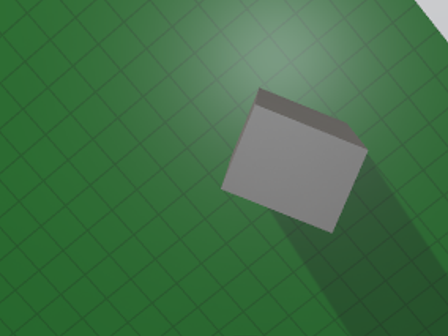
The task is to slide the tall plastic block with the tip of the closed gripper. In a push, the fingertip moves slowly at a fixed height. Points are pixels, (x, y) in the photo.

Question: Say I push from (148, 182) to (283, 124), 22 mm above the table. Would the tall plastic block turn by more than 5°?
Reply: Yes.
